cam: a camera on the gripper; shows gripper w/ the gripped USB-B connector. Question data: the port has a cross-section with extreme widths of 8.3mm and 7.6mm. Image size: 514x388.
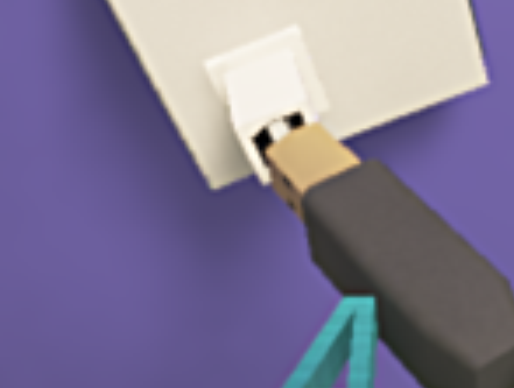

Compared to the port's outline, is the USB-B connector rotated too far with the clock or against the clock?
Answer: with
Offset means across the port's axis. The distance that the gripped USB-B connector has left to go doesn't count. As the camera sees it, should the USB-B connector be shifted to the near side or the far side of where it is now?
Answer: the far side
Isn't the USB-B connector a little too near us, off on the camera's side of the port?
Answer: Yes
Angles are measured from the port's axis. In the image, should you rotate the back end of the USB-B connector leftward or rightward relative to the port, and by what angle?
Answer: Leftward, 19°
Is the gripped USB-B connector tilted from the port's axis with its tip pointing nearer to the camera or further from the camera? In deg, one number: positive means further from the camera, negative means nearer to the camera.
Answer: 0
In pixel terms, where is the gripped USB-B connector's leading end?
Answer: (293, 157)
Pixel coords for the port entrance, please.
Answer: (284, 143)
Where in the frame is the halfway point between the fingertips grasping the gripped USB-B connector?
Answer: (451, 314)
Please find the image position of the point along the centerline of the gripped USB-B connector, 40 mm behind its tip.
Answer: (498, 369)
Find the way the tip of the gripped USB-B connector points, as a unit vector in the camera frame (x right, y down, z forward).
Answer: [-0.59, -0.55, 0.59]
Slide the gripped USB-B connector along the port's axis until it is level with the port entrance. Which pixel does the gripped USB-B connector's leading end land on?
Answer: (282, 115)
